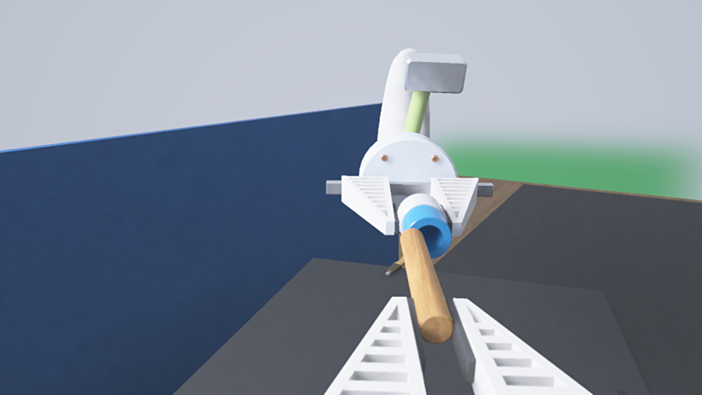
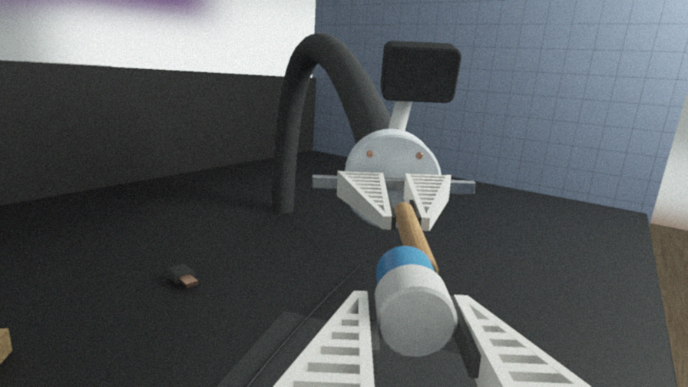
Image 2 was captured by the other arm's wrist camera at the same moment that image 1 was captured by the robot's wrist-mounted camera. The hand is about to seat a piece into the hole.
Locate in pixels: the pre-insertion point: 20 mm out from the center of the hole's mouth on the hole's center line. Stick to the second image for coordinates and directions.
x=398, y=250
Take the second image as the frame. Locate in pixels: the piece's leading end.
x=424, y=272
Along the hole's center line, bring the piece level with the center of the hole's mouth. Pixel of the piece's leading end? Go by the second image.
x=424, y=272
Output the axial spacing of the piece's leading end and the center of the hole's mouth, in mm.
0.2 mm
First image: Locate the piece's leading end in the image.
x=411, y=238
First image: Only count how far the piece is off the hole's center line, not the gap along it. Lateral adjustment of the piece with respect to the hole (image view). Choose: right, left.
Right
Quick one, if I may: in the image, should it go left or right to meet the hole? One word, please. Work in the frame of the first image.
right
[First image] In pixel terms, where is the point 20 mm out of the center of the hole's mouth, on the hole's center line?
x=435, y=256
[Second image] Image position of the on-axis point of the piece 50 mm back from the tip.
x=408, y=226
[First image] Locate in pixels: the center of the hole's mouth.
x=428, y=238
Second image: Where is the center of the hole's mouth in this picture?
x=403, y=271
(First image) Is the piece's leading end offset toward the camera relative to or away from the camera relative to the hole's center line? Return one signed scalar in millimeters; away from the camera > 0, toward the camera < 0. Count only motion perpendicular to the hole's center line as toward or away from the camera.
-2.6
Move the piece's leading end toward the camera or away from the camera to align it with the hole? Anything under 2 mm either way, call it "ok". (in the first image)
Away
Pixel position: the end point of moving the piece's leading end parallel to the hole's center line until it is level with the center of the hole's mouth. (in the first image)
x=411, y=238
